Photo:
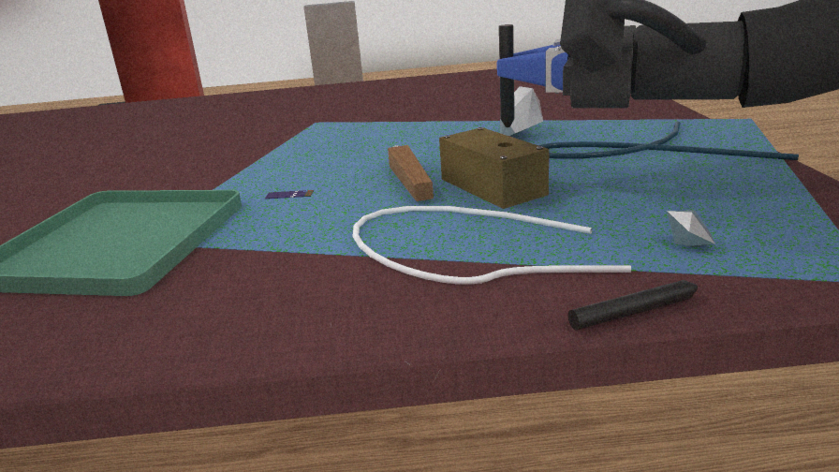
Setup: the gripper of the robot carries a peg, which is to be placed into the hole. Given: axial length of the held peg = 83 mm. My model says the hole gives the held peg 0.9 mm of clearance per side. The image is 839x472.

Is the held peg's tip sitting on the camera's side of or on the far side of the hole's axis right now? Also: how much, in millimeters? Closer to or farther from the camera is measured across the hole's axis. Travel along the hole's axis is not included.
Unclear from this view: somewhere between 12.0 mm to the camera's side and 1.0 mm to the far side. I'd look again from closer, or from another side.
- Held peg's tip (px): (507, 126)
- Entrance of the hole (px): (505, 144)
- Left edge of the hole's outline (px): (497, 144)
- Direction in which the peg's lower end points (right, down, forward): [0.08, 0.91, 0.41]
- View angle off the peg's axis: 75°
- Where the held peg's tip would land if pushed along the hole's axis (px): (508, 146)
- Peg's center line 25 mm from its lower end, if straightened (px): (507, 97)
